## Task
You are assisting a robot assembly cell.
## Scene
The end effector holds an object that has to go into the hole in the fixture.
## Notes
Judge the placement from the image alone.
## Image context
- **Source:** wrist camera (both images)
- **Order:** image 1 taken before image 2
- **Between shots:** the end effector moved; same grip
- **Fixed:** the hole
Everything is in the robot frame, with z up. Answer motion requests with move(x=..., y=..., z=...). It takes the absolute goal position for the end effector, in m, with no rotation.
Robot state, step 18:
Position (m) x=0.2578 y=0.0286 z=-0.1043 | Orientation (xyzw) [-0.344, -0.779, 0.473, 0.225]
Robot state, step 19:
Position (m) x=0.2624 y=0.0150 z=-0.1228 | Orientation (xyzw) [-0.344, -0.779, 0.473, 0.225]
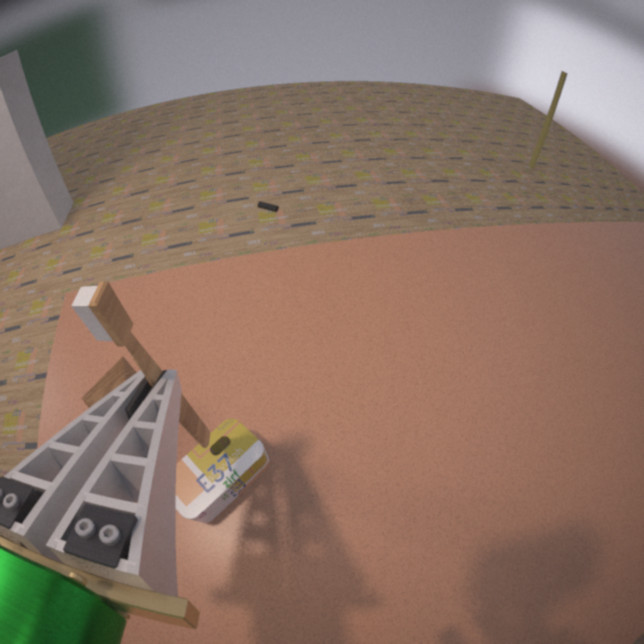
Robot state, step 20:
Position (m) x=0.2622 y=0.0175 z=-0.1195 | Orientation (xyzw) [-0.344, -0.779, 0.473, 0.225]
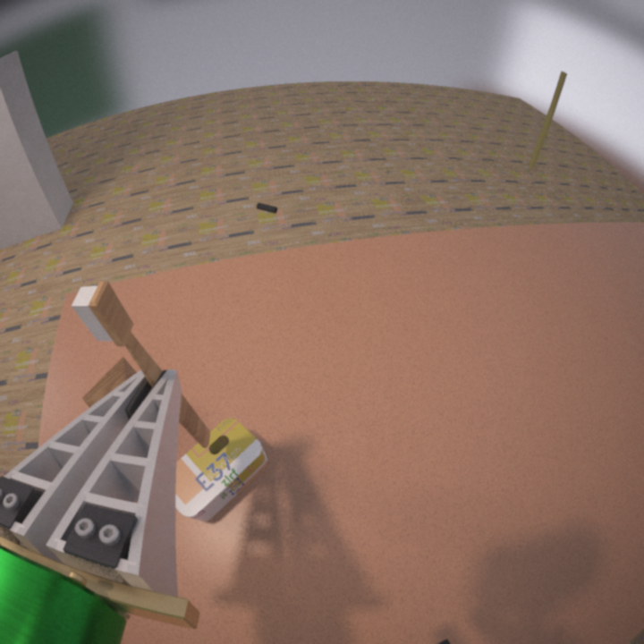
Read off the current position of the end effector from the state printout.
x=0.2622 y=0.0175 z=-0.1195
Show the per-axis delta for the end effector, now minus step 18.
x=0.0044 y=-0.0111 z=-0.0152
